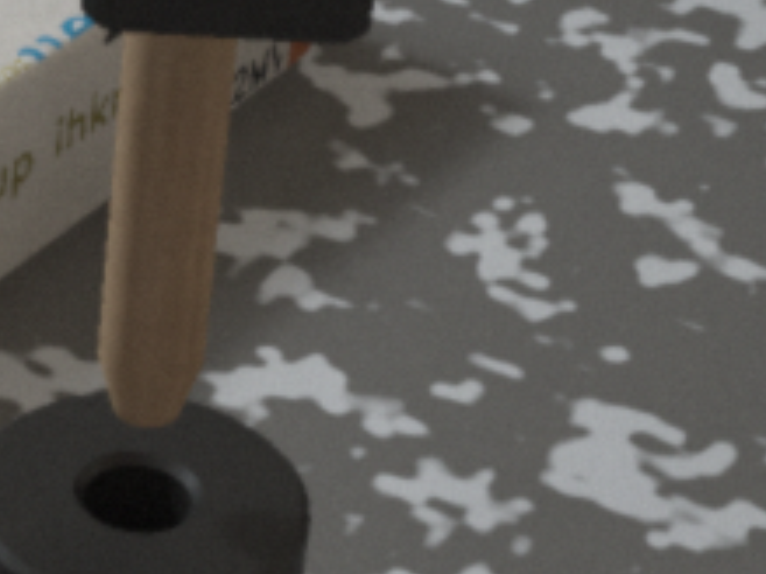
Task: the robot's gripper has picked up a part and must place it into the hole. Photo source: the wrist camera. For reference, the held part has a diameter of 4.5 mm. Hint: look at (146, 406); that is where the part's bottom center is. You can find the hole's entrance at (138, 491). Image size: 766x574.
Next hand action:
It's lined up and straight, so slide it straight in.
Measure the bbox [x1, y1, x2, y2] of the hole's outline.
[84, 457, 192, 526]
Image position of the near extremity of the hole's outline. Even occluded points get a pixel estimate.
(135, 525)
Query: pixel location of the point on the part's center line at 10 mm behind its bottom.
(164, 213)
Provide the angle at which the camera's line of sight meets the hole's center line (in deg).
51
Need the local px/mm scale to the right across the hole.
22.9
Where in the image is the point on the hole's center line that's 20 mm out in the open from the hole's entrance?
(174, 103)
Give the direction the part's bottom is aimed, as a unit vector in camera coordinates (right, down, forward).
[-0.05, 0.85, 0.53]
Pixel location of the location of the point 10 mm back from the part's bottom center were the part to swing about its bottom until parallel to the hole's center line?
(164, 213)
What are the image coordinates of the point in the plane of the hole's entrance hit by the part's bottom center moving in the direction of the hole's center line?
(138, 490)
